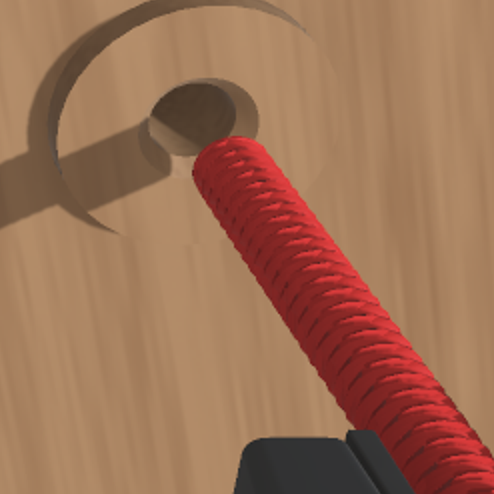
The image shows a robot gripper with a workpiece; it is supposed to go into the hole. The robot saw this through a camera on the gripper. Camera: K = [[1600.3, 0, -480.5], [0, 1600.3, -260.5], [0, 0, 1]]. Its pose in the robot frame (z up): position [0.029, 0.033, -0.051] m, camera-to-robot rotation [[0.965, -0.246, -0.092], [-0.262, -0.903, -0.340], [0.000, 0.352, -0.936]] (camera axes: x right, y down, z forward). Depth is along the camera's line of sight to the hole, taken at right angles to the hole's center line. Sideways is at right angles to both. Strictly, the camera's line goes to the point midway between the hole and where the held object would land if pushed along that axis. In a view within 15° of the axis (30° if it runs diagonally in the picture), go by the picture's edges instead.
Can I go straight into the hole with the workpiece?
Yes. It's lined up and straight, so slide it straight in.

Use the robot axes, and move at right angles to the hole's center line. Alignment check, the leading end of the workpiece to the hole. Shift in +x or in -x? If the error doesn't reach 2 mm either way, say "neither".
neither

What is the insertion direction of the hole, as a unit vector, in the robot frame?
[0.00, 0.00, -1.00]

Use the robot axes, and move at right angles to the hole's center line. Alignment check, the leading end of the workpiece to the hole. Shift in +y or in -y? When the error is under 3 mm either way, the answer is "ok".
ok

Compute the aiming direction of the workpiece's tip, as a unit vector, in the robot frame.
[0.00, -0.01, -1.00]

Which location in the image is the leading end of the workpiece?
x=229, y=166

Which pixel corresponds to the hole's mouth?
x=198, y=129

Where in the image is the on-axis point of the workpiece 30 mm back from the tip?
x=440, y=469

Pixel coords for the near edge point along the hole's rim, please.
x=177, y=98

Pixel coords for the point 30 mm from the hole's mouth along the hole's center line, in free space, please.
x=390, y=409

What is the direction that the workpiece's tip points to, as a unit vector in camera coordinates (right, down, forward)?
[0.00, -0.35, 0.94]

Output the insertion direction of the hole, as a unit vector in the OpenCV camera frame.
[0.00, -0.35, 0.94]

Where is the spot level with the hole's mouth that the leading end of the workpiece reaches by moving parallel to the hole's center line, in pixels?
x=203, y=129
